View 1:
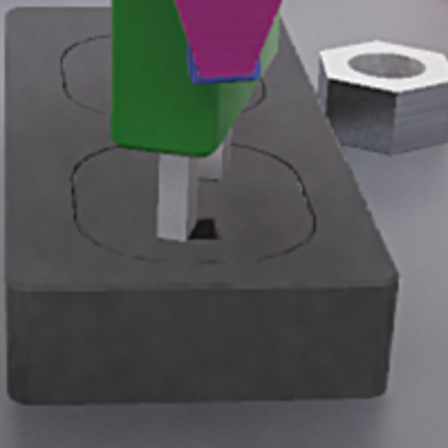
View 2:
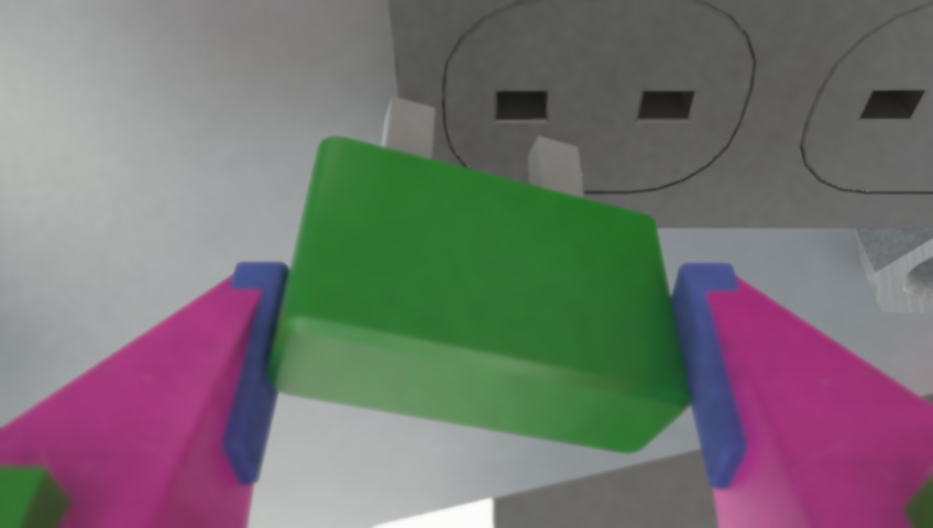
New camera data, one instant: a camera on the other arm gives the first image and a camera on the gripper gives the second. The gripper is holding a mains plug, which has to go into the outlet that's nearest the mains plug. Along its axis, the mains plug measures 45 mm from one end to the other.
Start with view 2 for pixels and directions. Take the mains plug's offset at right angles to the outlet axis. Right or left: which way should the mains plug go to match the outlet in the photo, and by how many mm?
Right, 16.7 mm
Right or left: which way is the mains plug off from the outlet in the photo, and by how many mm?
Left, 16.7 mm
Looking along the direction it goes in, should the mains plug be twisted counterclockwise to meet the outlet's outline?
Yes.
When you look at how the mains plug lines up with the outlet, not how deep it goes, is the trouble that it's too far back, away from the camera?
No
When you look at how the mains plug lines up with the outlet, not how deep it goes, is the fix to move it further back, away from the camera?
Yes
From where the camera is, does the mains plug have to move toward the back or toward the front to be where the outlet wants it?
back
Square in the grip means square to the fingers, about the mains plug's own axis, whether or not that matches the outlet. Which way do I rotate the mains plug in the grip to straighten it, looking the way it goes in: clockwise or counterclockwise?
counterclockwise
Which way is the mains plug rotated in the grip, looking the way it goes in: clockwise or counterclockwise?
clockwise
